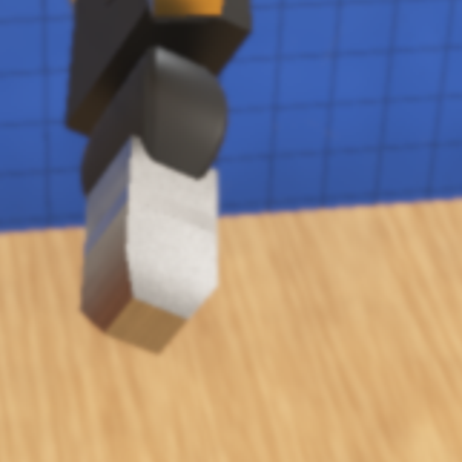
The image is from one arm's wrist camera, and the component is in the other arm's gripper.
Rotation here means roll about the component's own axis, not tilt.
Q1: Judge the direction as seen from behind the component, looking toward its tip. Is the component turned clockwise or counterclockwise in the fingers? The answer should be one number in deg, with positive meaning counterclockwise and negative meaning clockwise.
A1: 26

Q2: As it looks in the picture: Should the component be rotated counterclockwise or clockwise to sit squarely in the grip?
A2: counterclockwise
